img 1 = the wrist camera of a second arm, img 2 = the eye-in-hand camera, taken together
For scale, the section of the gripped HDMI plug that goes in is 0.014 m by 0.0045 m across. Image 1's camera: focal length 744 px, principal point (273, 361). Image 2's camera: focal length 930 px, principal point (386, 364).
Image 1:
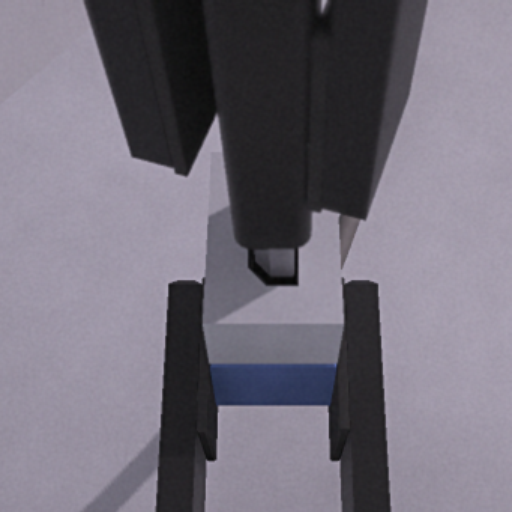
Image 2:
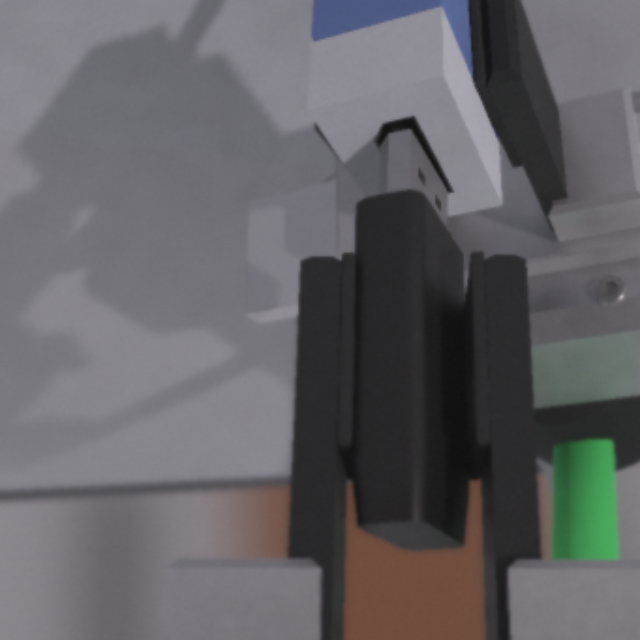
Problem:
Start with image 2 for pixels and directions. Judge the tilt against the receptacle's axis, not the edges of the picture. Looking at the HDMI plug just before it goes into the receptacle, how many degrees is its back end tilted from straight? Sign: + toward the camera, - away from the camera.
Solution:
-4°

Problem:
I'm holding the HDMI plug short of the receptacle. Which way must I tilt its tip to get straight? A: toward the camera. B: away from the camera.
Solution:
B

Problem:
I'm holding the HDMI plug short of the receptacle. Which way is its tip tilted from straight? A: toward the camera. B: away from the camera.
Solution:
A
